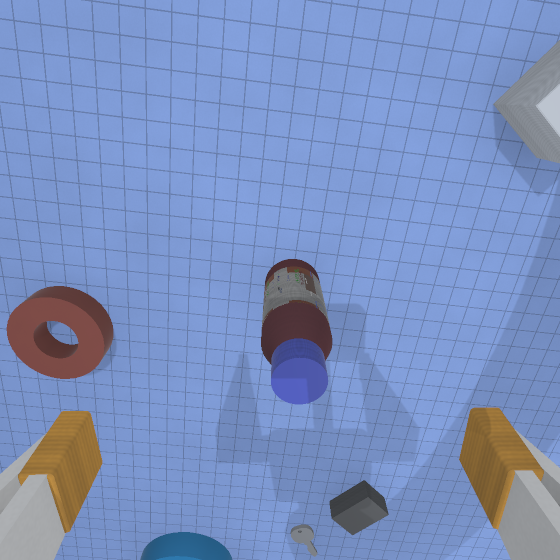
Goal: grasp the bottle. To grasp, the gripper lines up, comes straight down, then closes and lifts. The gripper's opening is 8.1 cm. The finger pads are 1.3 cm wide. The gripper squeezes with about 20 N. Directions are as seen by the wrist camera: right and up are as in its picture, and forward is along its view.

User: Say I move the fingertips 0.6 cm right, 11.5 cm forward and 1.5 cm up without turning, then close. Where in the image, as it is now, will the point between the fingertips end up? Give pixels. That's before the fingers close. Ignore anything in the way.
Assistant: [291, 319]

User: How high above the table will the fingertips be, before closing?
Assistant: 9.8 cm

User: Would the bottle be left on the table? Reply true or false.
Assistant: true

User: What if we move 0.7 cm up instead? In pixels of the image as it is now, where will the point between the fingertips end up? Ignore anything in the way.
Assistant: [280, 404]

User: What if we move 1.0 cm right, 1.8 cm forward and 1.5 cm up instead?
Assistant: [316, 354]
